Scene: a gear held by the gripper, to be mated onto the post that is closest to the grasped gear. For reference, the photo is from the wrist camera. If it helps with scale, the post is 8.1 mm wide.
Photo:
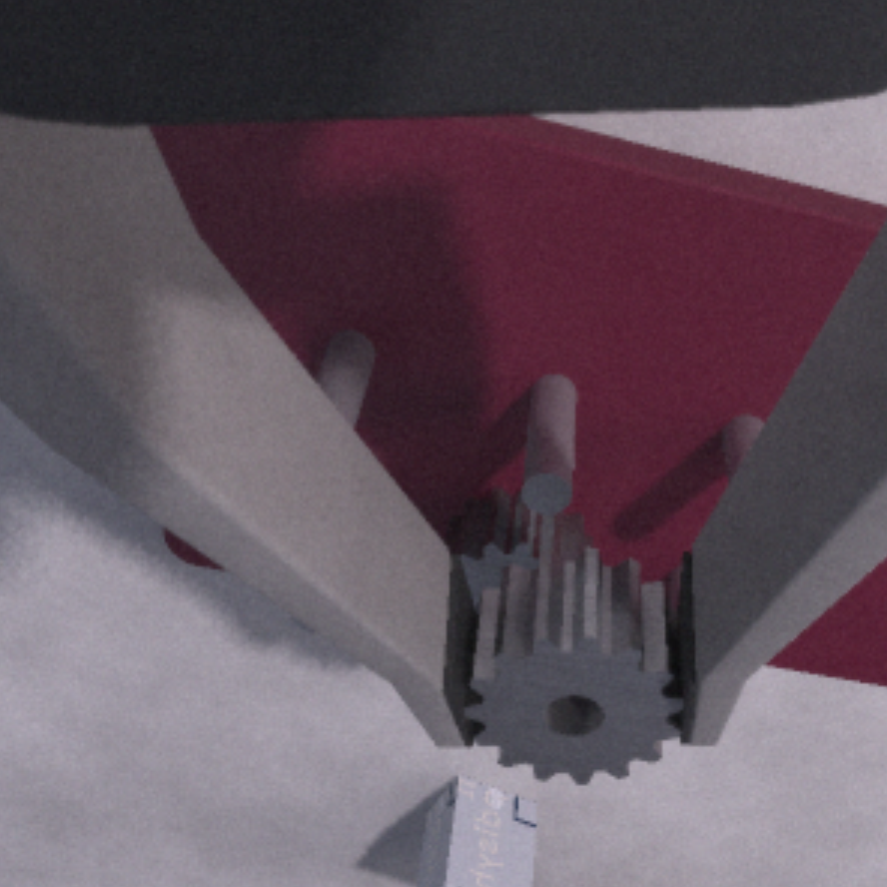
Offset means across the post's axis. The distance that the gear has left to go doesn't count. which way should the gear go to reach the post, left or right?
left
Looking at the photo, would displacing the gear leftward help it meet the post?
Yes
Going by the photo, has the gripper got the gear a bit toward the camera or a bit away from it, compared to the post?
A bit away from the camera, 5.7 mm.
